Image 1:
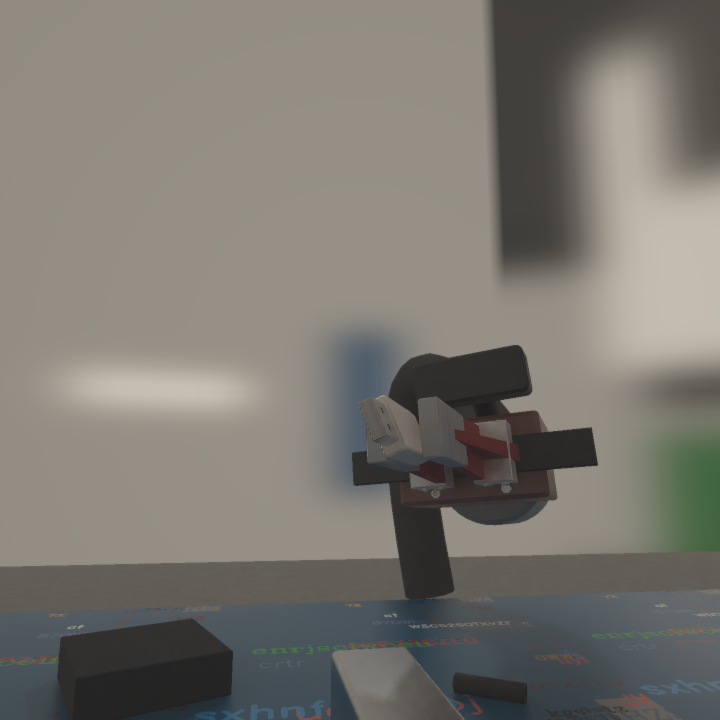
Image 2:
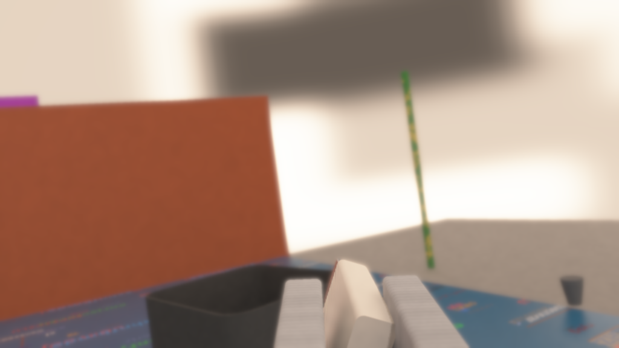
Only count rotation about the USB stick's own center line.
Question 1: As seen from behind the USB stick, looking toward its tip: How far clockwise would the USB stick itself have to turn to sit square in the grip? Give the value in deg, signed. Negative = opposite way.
-19

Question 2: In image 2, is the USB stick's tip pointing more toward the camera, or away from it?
Away

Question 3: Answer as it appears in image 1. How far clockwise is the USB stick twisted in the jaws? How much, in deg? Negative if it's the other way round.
-19
